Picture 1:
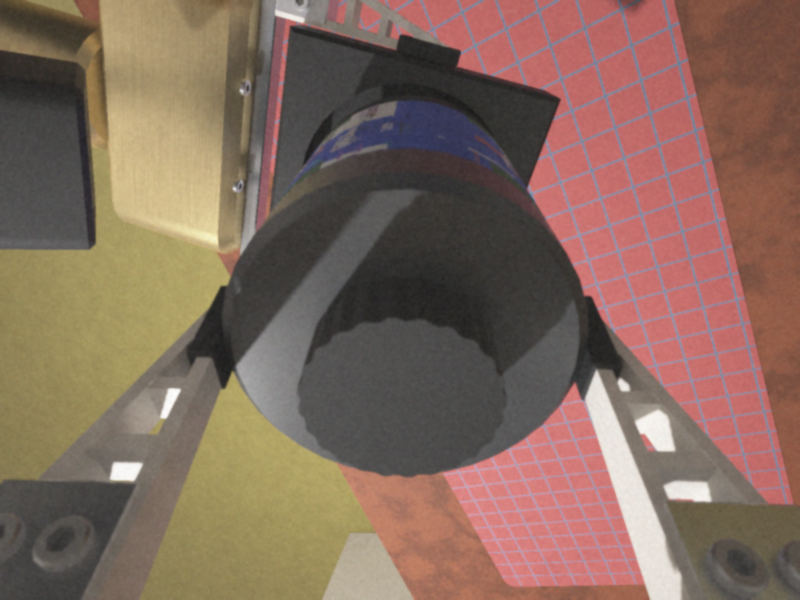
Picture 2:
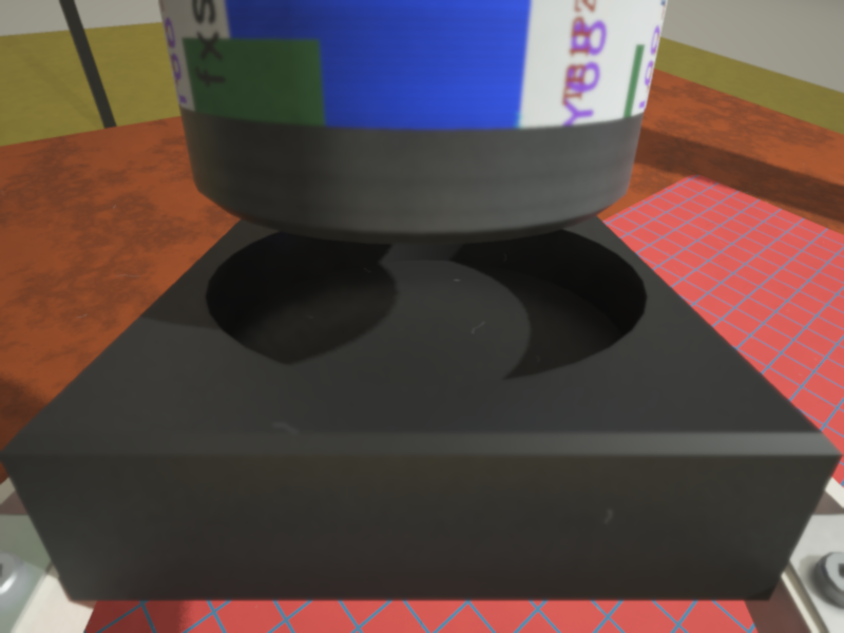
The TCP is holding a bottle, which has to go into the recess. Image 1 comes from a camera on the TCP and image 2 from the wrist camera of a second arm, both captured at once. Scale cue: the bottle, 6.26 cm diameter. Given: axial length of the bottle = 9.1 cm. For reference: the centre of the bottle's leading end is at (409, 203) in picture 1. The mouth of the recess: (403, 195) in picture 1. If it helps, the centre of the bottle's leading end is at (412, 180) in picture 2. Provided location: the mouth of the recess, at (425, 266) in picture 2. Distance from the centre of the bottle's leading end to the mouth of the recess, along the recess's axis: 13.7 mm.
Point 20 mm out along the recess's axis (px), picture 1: (402, 215)
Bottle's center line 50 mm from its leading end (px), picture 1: (406, 279)
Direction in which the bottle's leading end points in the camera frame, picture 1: [0.03, -0.52, 0.86]
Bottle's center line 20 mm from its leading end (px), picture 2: (413, 31)
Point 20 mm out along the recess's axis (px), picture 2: (426, 138)
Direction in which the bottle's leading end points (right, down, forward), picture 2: [-0.01, 0.88, 0.48]
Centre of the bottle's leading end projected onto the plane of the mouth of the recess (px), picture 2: (413, 263)
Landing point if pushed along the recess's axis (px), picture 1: (409, 190)
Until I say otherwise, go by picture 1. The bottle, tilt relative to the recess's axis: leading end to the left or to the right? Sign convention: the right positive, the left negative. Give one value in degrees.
1
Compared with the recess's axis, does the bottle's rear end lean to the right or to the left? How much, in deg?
Left, 1°
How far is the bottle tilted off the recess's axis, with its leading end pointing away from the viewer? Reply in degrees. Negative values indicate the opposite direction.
-1
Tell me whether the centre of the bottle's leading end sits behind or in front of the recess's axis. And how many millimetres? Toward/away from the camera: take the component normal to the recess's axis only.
In front, 1.6 mm
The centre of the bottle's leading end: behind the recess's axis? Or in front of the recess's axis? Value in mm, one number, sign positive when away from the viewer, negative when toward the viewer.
-1.6
